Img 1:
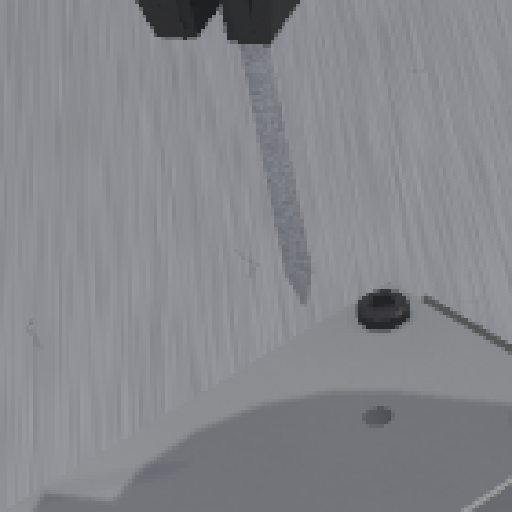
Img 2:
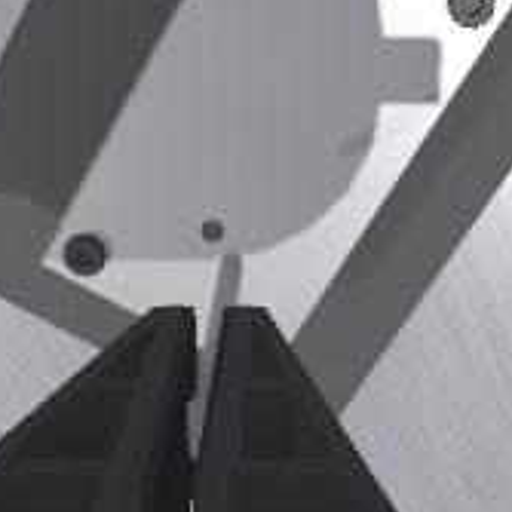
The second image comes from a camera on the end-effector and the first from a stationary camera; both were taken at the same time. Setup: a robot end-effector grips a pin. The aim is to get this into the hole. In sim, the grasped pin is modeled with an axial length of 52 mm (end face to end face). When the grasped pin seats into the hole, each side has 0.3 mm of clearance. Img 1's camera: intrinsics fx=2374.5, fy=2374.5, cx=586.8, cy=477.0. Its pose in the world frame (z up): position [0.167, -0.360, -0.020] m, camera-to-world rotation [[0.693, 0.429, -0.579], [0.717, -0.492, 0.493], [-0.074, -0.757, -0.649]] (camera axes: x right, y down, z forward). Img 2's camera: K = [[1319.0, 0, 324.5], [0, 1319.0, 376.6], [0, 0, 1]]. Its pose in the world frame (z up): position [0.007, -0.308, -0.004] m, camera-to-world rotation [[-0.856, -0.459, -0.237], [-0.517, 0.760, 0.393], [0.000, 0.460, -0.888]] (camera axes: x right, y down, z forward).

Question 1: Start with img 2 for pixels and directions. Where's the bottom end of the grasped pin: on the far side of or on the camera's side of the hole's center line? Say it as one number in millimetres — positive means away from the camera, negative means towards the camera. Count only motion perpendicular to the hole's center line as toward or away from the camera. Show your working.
Img 2: tip at [233, 251], hole at [212, 231]
Img 1: tip at [305, 304], hole at [377, 416]
Let g be the gap along the axis, d the offset away from img 2's camera, and s the offset to the right in img 2
s ≈ 3.6 mm
In img 2 it looks 2.2 mm out along the axis: 0.37 g + 0.93 d - 0.02 s = 2.2
In img 1 it looks 13.7 mm out along the axis: 0.78 g + 0.5 d + 0.37 s = 13.7
Solving: g = 19.2 mm, d = -5.2 mm
=> -5.2

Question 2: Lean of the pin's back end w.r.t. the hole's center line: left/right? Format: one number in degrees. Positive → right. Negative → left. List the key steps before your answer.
Tip at [233, 251]
10 mm back along its center line: [229, 278]
If it were straight, that would be at [229, 279]
The difference has a component of 0.2 px left
At about 7.52 px/mm, that's 0.2 / 7.52 = 0.0 mm
Its back end leans asin(0.0 / 10) = 0° that way
=> 0

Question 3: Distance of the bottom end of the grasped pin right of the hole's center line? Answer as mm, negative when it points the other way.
3.6
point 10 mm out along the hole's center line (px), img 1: [366, 349]
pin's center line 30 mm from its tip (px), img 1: [260, 75]
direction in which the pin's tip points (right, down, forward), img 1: [0.08, 0.75, 0.66]
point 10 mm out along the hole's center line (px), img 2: [207, 255]
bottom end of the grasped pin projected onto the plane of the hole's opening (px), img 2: [241, 205]
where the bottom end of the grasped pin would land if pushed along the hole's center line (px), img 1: [329, 434]

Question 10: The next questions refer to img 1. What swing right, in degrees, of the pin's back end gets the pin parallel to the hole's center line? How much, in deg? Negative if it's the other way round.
0
